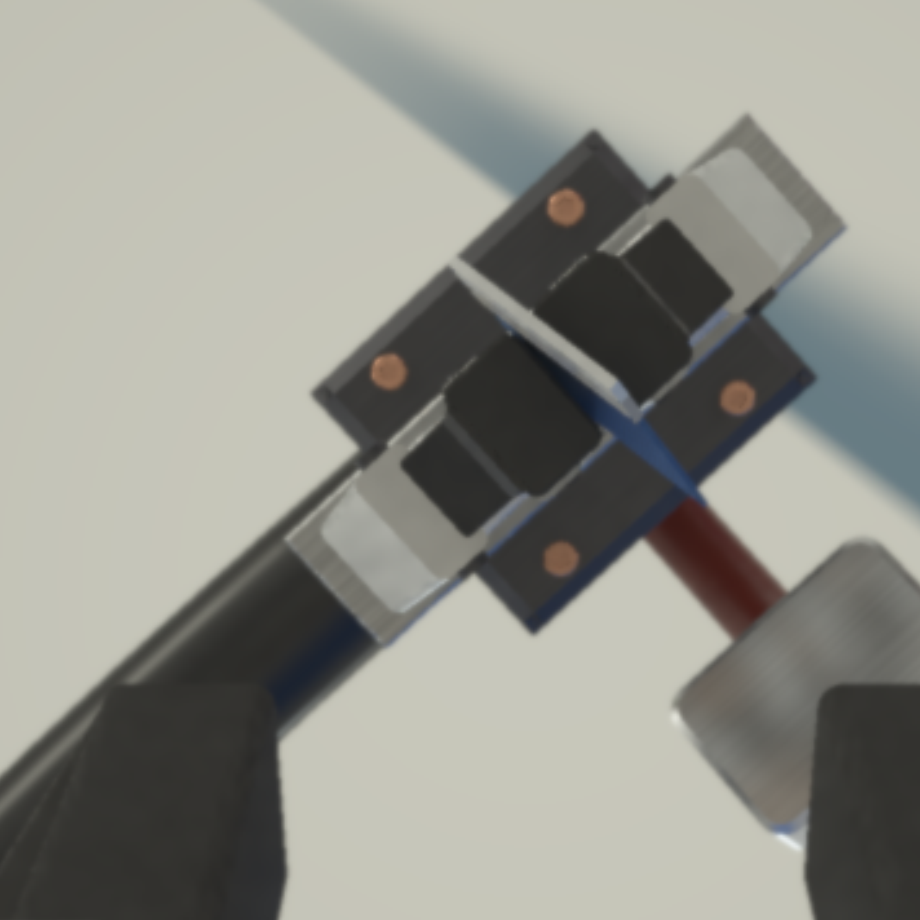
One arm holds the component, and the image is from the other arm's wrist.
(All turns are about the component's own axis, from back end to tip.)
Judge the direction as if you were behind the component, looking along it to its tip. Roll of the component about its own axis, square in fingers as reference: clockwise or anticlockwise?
Clockwise

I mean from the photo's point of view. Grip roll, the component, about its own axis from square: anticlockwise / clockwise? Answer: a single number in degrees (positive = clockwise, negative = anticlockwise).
-8

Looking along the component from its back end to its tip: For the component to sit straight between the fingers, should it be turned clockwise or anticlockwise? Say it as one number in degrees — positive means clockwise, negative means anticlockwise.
-8
